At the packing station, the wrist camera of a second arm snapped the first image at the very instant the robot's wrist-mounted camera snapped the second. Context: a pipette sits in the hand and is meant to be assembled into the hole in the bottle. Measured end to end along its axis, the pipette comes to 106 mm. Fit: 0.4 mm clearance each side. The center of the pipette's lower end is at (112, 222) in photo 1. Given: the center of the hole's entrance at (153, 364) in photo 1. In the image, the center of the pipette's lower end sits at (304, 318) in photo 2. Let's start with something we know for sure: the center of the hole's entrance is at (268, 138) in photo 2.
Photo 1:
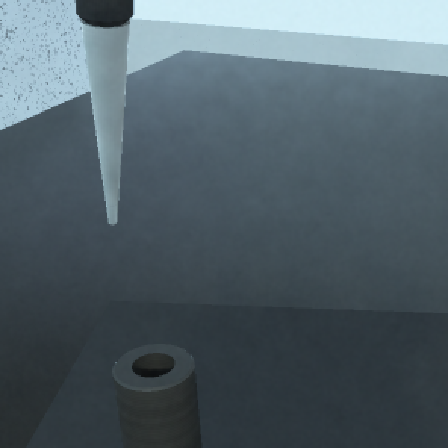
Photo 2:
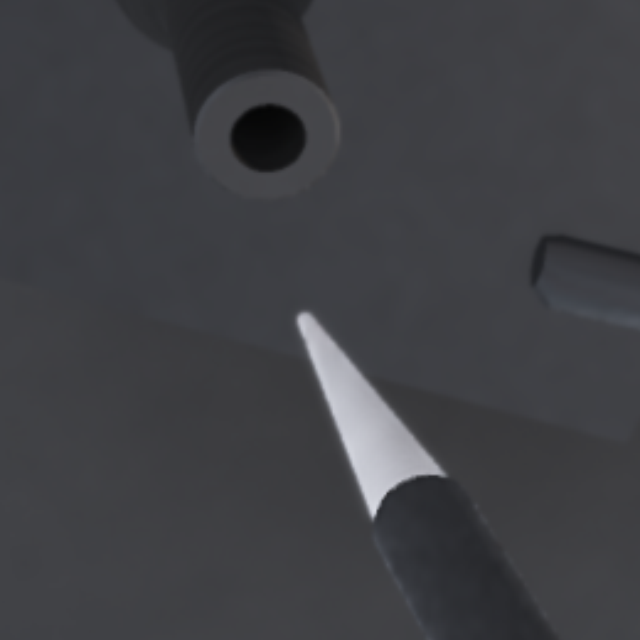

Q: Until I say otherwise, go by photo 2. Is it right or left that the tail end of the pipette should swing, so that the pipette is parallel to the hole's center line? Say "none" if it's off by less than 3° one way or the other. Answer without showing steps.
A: Left

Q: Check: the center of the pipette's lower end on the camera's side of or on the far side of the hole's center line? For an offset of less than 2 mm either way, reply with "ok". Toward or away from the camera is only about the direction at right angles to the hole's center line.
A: Far side

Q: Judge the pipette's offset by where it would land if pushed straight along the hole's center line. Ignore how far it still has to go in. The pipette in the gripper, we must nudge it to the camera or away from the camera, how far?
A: To the camera, 3 mm.

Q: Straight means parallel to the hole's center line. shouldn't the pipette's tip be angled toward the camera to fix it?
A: yes

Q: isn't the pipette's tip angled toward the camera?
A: no

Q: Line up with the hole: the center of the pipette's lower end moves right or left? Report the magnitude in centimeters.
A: Right, 0.1 cm

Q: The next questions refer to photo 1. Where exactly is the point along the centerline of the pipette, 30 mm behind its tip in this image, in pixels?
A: (105, 13)

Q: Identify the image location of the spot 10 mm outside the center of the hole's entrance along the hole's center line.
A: (147, 310)

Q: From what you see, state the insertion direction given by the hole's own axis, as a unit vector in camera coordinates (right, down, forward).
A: [0.03, 0.88, 0.47]

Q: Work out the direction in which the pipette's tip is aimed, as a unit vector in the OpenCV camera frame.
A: [-0.08, 0.84, 0.54]

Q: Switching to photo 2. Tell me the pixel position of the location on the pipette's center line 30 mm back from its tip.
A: (422, 519)

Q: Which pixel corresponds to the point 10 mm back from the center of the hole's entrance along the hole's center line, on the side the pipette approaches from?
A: (284, 191)

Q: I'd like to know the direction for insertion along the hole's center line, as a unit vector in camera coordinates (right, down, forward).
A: [-0.29, -0.56, 0.78]

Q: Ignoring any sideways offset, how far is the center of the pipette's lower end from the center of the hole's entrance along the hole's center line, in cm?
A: 2.5 cm

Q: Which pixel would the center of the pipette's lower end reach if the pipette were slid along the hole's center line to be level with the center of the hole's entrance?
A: (262, 172)

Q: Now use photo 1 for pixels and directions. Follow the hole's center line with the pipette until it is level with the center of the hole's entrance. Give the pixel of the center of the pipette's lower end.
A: (131, 366)
